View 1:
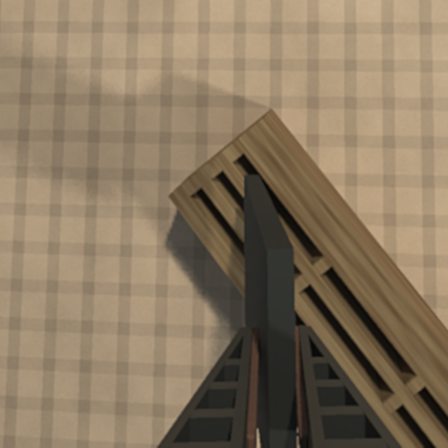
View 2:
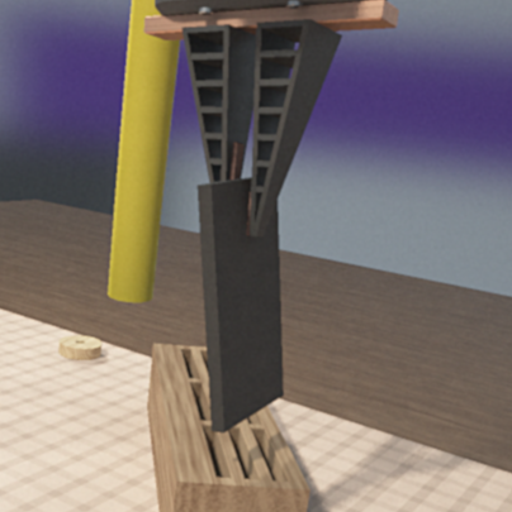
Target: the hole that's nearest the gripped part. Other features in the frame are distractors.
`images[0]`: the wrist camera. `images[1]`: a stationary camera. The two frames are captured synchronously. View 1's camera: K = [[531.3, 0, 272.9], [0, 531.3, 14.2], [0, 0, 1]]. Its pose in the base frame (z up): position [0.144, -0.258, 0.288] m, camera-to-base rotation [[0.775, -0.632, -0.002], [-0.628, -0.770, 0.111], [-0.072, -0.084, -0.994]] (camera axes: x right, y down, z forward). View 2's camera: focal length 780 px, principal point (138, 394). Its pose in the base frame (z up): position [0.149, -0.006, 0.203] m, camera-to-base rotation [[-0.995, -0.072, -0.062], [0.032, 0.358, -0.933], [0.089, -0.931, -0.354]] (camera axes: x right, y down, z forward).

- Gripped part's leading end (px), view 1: (251, 245)
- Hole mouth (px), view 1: (255, 226)
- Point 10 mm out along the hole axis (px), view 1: (252, 234)
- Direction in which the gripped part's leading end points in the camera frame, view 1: [-0.10, 0.13, 0.99]
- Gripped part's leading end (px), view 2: (249, 412)
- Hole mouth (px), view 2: (242, 451)
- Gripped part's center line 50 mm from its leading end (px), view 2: (244, 290)
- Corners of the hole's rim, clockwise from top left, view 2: (226, 426), (240, 427), (260, 479), (245, 478)
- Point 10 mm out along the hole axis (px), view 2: (245, 428)
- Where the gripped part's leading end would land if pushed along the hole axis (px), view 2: (243, 449)
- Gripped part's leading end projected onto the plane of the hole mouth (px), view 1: (256, 231)

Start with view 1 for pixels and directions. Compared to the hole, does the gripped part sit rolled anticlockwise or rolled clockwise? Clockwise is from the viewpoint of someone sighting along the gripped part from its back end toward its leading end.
Clockwise

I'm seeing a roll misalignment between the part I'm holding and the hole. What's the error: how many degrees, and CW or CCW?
38° CW

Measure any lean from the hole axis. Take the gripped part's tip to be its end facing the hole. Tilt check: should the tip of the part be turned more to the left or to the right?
right

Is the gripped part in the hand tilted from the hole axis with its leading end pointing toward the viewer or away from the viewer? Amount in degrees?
Away, 6 deg

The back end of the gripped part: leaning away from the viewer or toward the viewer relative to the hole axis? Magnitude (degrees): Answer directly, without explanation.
Toward, 6 deg
